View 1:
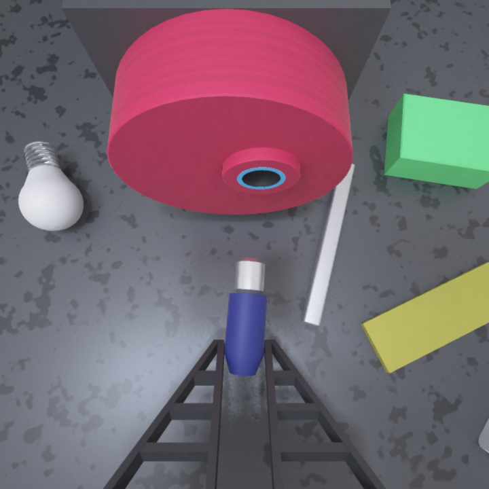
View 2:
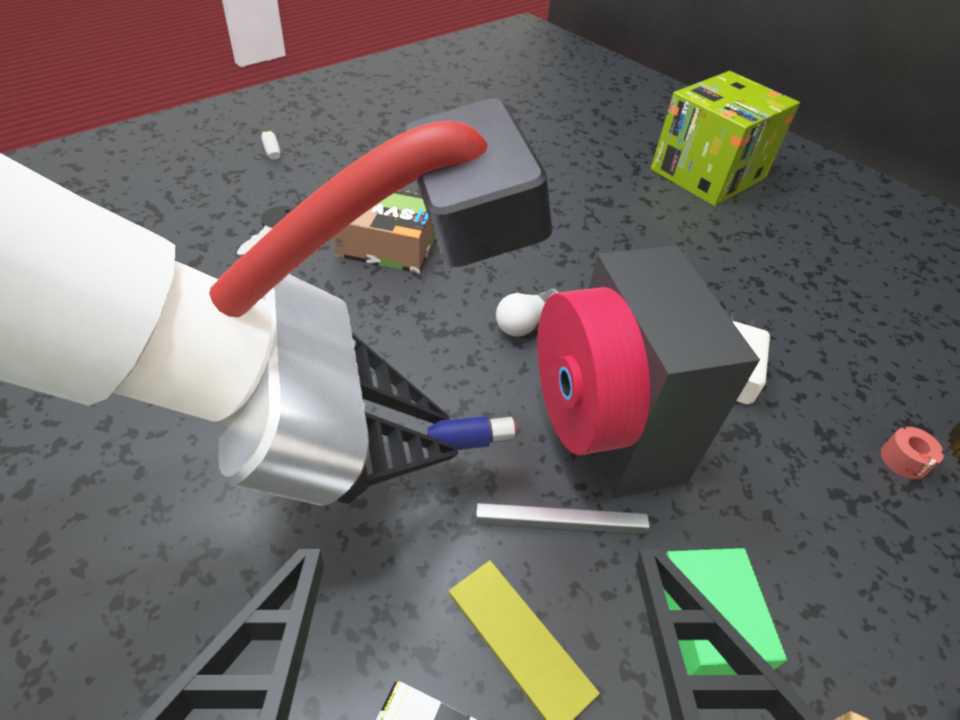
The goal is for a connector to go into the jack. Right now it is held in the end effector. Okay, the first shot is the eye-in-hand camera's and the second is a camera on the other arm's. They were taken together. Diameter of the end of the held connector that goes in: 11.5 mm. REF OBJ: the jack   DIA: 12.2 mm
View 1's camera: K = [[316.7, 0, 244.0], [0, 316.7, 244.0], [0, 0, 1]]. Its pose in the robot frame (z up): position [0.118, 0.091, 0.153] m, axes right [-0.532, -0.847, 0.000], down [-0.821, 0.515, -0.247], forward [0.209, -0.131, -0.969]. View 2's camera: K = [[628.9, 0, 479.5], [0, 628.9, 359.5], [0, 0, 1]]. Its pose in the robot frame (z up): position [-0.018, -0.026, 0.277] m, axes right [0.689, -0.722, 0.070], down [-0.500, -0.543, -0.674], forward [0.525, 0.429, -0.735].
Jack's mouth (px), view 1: [261, 179]
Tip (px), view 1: [251, 259]
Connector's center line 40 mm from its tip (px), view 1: [243, 365]
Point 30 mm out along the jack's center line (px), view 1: [262, 274]
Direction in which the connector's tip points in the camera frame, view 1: [0.08, -0.97, 0.23]
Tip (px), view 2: [515, 428]
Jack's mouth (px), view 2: [565, 383]
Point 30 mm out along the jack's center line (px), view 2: [501, 392]
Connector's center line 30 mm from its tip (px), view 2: [454, 434]
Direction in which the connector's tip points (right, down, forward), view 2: [0.98, -0.09, 0.15]
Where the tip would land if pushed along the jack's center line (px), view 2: [552, 422]
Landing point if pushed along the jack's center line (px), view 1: [250, 214]
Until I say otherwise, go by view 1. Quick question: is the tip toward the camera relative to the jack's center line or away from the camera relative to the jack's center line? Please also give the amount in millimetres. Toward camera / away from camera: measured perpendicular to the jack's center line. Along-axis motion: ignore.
Away, 32.7 mm
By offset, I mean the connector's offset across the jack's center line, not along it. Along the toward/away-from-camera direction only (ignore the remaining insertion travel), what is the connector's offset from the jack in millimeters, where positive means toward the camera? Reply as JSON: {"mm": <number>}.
{"mm": -32.7}
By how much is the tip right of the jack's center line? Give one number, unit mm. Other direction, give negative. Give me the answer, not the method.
-3.8
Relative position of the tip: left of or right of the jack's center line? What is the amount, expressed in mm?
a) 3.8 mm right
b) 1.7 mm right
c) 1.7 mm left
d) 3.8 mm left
d
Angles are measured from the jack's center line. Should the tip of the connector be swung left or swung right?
It should be swung left.
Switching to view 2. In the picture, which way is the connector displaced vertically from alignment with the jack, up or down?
Down
